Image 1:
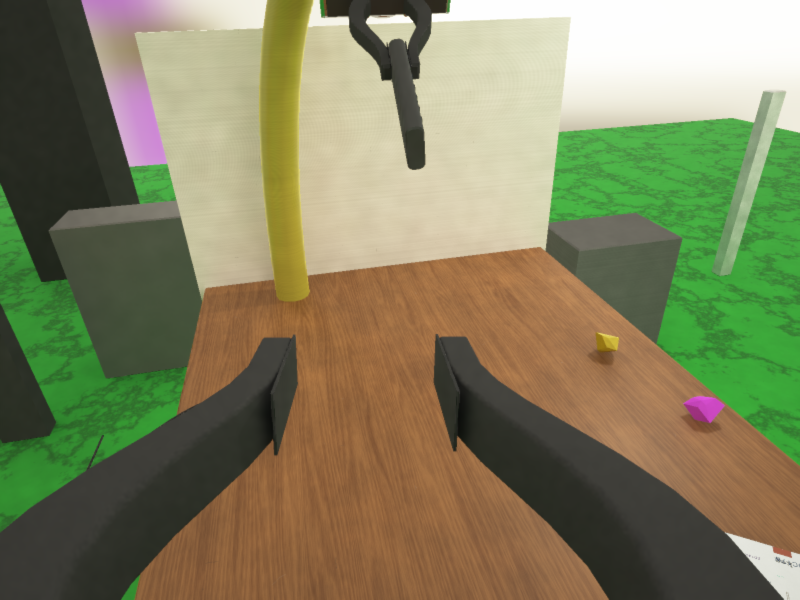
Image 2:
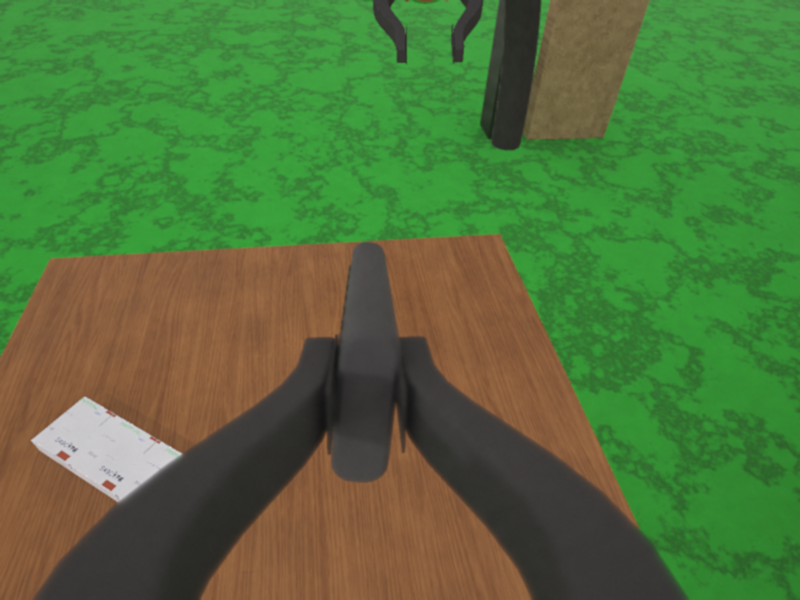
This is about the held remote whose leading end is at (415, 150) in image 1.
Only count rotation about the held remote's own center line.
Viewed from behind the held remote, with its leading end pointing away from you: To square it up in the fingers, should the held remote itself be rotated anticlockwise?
yes
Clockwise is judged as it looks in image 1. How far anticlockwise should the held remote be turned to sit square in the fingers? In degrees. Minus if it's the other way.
-5.3
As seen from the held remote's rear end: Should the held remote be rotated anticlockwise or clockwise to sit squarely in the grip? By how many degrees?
anticlockwise, 5.3°
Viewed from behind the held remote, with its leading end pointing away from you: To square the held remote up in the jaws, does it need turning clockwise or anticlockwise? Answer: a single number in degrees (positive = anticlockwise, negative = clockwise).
5.3
